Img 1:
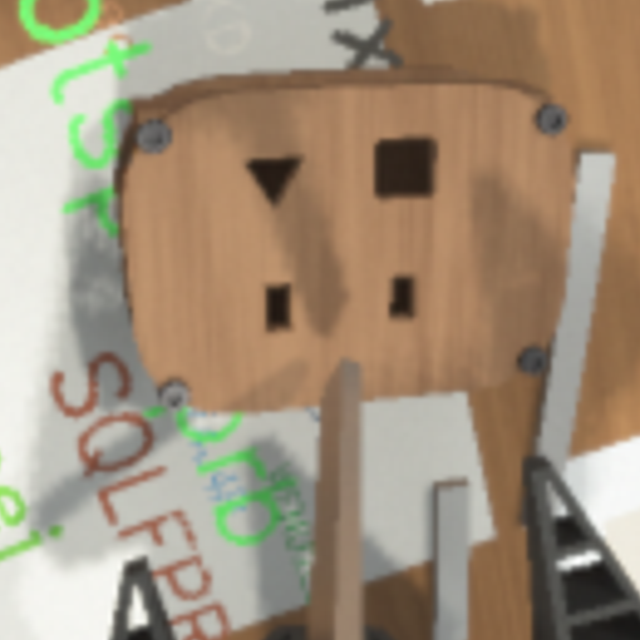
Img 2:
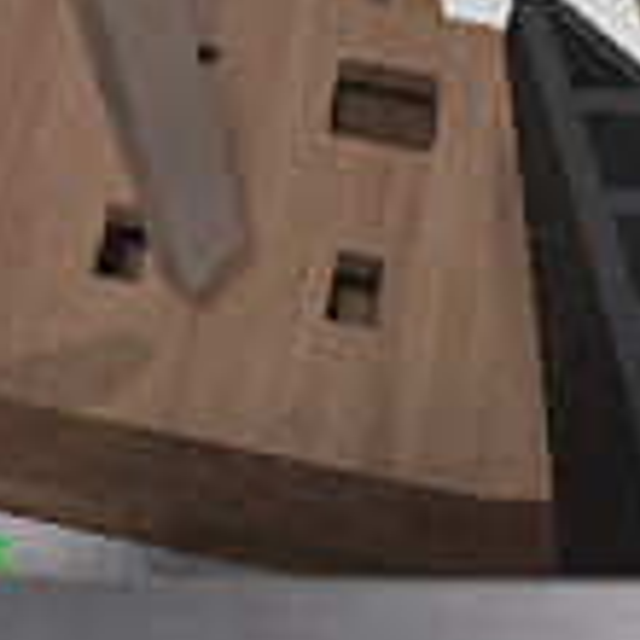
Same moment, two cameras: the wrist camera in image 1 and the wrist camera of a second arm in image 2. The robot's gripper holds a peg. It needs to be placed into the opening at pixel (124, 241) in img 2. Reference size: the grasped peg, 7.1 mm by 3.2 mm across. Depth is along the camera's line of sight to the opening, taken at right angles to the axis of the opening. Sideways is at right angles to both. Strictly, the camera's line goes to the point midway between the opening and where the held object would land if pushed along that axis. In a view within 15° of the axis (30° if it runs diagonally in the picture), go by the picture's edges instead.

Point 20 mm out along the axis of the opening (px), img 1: (306, 353)
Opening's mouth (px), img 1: (278, 308)
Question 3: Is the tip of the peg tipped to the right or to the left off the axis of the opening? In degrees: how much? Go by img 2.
Right, 15.3°
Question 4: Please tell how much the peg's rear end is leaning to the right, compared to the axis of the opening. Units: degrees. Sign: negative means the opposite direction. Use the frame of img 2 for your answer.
-15.3
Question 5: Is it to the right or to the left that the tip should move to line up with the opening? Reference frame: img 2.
Left
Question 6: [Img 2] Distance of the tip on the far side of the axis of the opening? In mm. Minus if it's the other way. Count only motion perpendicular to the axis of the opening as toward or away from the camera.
-9
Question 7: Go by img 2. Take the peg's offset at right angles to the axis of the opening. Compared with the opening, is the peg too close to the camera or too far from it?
Too close
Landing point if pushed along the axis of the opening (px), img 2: (189, 335)
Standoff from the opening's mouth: 11 mm
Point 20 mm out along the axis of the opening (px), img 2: (141, 91)
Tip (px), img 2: (202, 258)
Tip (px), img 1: (341, 377)
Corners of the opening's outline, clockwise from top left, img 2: (110, 201), (155, 211), (138, 281), (91, 271)
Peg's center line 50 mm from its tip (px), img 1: (335, 565)
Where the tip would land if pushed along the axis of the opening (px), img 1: (324, 351)
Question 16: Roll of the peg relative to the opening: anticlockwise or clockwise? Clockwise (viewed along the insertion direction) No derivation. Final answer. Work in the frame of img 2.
Clockwise
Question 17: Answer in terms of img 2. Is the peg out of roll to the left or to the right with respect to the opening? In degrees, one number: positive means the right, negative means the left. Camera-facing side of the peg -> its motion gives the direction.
-28.2
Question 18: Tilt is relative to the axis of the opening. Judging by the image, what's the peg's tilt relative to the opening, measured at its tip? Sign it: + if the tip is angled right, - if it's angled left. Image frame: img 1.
14.8°
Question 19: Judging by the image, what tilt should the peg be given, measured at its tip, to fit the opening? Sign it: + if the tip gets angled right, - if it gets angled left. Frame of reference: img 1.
-14.8°
